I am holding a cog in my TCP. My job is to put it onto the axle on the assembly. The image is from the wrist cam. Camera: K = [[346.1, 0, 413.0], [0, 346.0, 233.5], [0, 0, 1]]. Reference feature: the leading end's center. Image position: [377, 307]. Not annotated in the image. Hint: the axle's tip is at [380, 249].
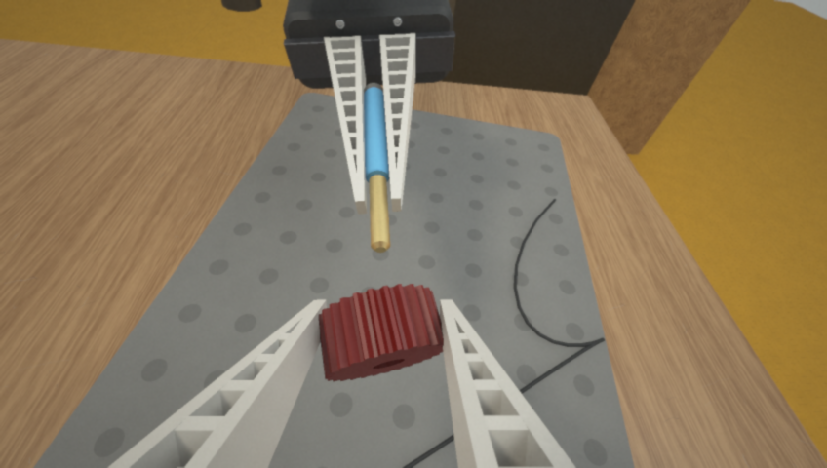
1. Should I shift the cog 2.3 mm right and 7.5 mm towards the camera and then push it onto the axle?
Not yet. That move goes the wrong way. Swing the cog's rear end 10 deg left and 4 deg towards the camera, pivoting on its leading end. Move the cog 2.3 mm right and 7.5 mm away from the camera. Then guide it straight on.
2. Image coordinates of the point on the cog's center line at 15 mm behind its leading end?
[386, 350]
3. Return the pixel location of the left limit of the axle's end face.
[375, 250]
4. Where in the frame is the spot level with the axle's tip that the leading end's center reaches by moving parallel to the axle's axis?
[374, 240]
